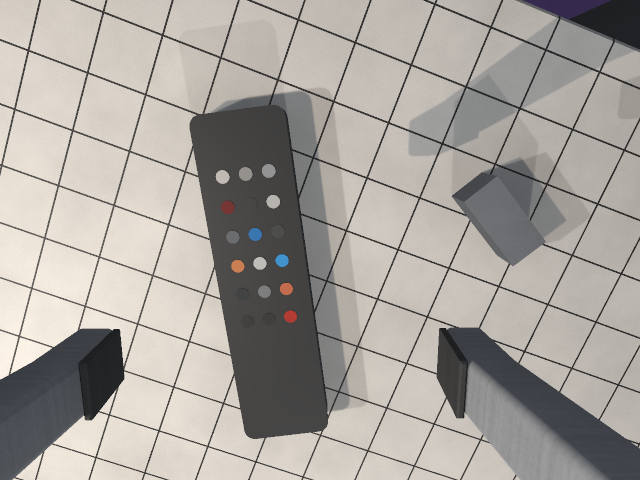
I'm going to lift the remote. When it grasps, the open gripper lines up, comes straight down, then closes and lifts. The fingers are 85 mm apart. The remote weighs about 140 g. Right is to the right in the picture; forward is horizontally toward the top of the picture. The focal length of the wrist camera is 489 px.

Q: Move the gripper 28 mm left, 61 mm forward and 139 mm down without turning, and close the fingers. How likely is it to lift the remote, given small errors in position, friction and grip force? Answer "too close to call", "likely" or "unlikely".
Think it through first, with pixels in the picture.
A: Open fingertips: [162, 127] and [325, 127]
Their height above the table: 11 mm
Way in: clear.
The fingers overlap it by 8 mm from their tips.
Width at the pads: 49 mm
Once gripped, the pads press on it head-on.
Weight: about 140 g
Center of mass: [265, 279], 84 mm horizontally from the middle of where it's gripped
The pads can hold that.
Answer: likely
